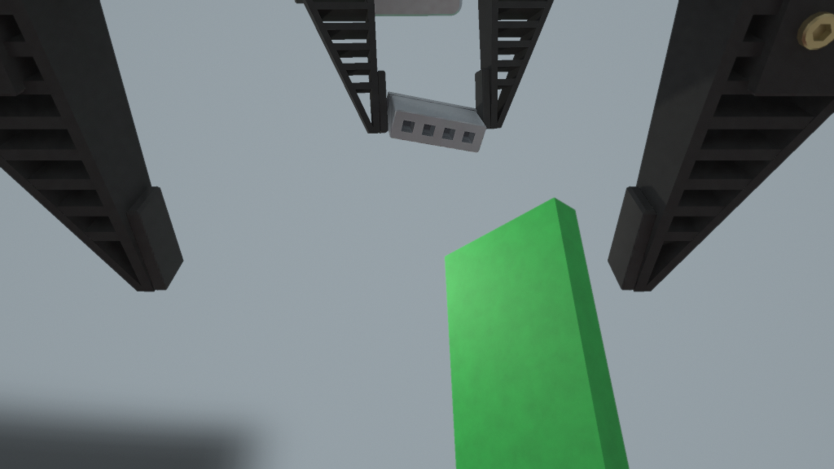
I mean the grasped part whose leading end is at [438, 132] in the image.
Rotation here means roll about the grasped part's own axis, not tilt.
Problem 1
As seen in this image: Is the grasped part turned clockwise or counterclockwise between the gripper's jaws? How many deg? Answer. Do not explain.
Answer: 13 deg clockwise

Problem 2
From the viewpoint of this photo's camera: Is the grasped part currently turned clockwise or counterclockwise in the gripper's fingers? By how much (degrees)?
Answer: 13 deg clockwise

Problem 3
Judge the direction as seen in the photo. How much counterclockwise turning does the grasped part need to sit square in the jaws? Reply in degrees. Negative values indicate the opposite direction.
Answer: 13

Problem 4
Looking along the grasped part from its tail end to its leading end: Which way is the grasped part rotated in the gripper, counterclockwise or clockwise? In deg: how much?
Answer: 13 deg counterclockwise

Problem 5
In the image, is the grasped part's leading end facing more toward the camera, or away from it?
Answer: toward
